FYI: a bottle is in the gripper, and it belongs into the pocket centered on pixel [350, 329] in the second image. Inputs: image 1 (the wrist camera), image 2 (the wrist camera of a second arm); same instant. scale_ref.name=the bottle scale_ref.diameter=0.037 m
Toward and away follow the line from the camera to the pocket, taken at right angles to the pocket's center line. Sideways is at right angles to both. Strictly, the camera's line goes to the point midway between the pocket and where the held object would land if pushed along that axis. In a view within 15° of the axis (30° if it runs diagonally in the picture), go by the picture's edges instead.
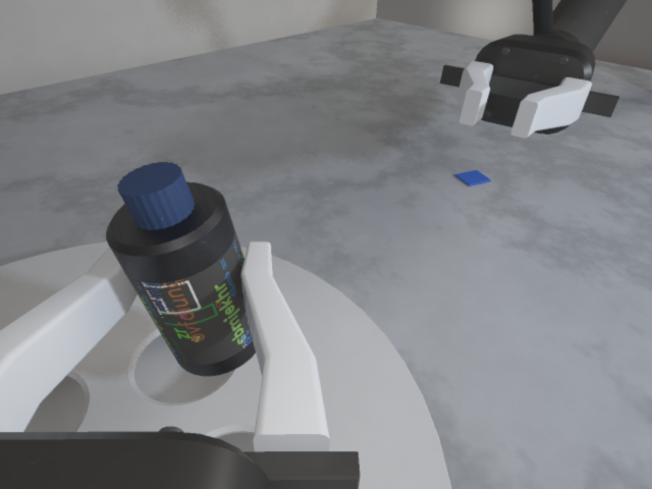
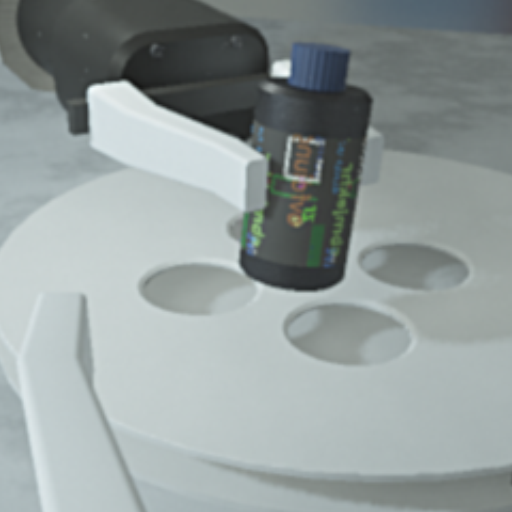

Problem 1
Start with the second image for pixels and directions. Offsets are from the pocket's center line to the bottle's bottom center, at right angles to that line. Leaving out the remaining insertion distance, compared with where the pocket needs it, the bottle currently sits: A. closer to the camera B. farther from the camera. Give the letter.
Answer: A
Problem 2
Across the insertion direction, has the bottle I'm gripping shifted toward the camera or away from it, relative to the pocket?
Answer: It has shifted toward the camera.
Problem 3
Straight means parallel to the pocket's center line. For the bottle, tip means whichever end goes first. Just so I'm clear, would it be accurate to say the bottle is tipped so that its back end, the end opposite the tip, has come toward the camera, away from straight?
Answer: No
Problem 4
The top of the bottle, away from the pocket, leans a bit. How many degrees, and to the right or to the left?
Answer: 4.7° to the right
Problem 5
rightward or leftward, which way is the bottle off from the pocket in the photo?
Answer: leftward
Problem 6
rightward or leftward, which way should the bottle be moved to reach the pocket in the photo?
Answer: rightward
